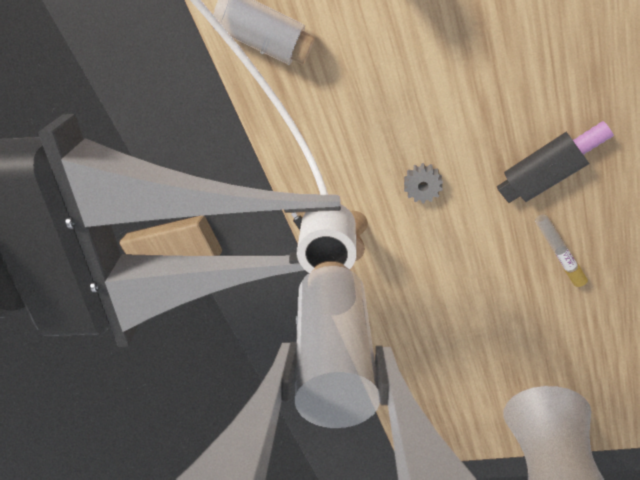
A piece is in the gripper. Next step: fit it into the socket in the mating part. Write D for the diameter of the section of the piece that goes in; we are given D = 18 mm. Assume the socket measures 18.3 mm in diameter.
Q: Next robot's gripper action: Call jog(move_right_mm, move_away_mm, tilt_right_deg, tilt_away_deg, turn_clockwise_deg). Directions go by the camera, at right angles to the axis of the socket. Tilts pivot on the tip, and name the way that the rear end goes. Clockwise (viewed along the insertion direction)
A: jog(-2.4, -0.6, -4, 0, 0)
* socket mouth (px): (326, 254)
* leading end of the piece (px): (330, 279)
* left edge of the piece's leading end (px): (309, 278)
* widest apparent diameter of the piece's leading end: 43 px
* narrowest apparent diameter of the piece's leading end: 34 px
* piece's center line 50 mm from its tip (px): (336, 379)
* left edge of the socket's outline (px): (305, 252)
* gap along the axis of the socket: 16 mm
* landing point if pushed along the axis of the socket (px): (332, 255)
